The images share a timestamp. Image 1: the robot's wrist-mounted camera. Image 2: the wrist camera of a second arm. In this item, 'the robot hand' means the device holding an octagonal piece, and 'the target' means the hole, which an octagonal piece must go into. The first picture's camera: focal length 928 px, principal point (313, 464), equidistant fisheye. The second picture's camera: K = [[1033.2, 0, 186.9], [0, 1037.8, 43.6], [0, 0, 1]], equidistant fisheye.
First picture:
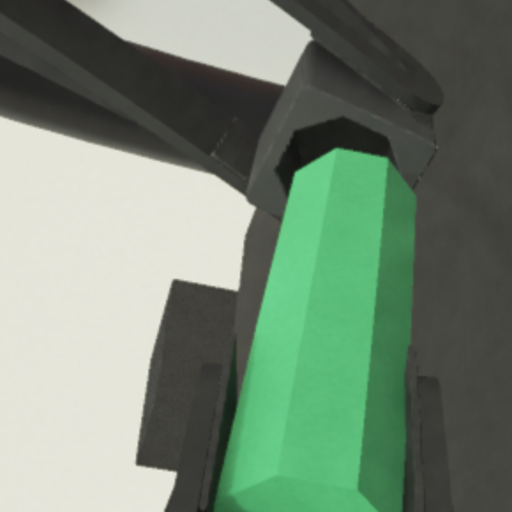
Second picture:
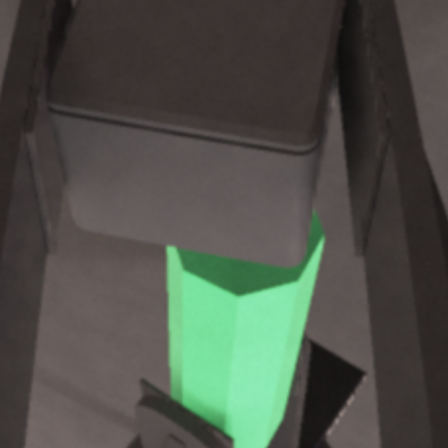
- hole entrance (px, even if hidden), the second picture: (209, 152)
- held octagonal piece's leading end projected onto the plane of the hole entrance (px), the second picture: (247, 154)
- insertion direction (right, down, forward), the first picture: [0.06, -0.72, 0.69]
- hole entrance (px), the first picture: (339, 174)
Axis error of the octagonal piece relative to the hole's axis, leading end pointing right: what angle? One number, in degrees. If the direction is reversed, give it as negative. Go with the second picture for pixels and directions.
+2
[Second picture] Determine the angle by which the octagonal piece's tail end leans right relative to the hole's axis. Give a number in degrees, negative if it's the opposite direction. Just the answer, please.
-2
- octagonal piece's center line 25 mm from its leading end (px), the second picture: (236, 314)
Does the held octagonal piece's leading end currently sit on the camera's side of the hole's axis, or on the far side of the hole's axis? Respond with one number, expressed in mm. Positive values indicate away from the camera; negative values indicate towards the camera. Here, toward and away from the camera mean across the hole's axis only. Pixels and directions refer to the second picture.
-0.2
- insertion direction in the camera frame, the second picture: [-0.03, -0.63, -0.77]
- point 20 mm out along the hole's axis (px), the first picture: (334, 235)
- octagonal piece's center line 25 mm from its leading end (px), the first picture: (337, 301)
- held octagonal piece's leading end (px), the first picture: (351, 205)
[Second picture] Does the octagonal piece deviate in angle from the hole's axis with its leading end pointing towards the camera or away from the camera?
away
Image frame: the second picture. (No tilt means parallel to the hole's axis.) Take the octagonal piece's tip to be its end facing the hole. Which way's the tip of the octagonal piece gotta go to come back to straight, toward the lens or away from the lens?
Toward
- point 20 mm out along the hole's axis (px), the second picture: (212, 238)
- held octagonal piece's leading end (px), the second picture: (245, 226)
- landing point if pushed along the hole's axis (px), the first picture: (353, 156)
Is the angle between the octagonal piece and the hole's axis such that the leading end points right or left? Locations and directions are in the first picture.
right
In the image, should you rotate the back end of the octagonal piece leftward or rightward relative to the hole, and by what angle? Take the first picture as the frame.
Rightward, 3°
